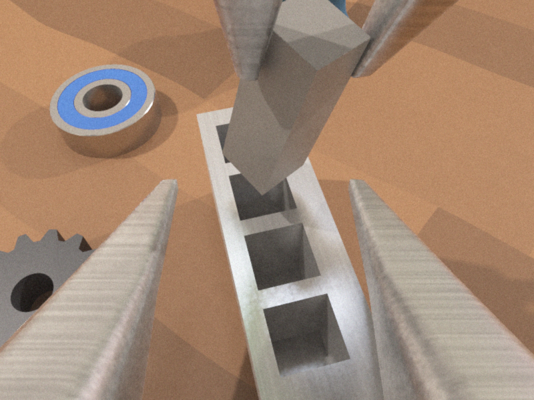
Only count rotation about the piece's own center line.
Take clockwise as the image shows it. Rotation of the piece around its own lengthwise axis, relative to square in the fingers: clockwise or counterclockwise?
Counterclockwise
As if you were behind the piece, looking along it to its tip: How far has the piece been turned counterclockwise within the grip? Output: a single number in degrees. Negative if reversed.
30.3
